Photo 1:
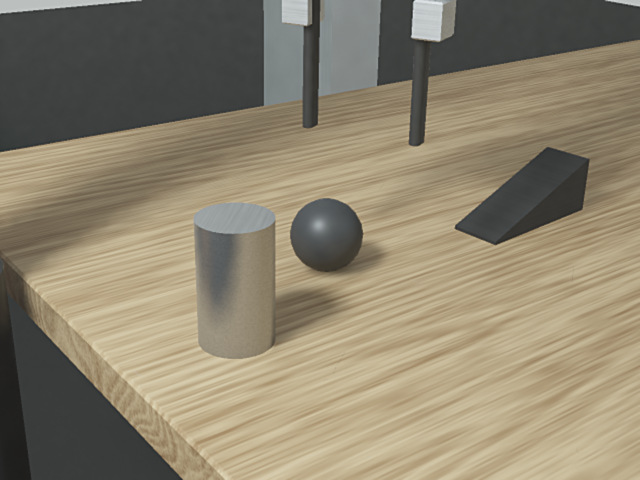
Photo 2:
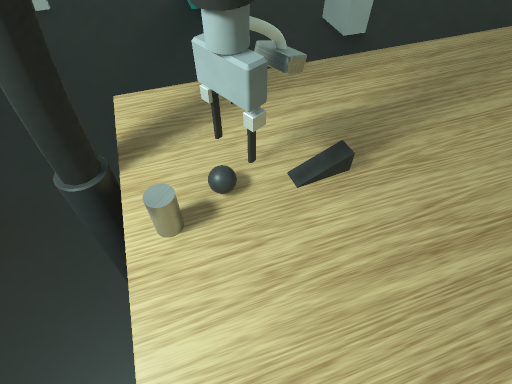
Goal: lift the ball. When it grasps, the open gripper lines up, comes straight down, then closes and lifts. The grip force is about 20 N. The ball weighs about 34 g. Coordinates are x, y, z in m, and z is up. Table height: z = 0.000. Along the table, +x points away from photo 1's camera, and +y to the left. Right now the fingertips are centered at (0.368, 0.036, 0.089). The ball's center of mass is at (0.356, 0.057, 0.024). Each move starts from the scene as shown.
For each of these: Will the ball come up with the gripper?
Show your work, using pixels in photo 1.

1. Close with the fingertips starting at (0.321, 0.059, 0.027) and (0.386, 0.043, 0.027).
Open fingertips: (323, 251) and (346, 212)
Their height above the table: 0.027 m
Way in: clear.
The fingers overlap it by 0.021 m from their tips.
Width at the pads: 0.045 m
Once gripped, the pads press on it about 15° from head-on.
Weight: about 34 g
Center of mass: (326, 234), 0.006 m horizontally from the middle of where it's gripped
The pads can hold that.
Answer: Yes

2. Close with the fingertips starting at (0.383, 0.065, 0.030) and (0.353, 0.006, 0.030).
Open fingertips: (313, 210) and (405, 229)
Their height above the table: 0.030 m
Way in: clear.
The fingers overlap it by 0.013 m from their tips.
They only catch its edge, so the first finger pushes it aside.
Answer: No

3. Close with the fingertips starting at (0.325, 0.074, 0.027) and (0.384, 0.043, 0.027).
Open fingertips: (299, 248) and (347, 213)
Their height above the table: 0.027 m
Way in: clear.
The fingers overlap it by 0.021 m from their tips.
Width at the pads: 0.046 m
Once gripped, the pads press on it about 10° from head-on.
Weight: about 34 g
Center of mass: (326, 234), 0.001 m horizontally from the middle of where it's gripped
The pads can hold that.
Answer: Yes
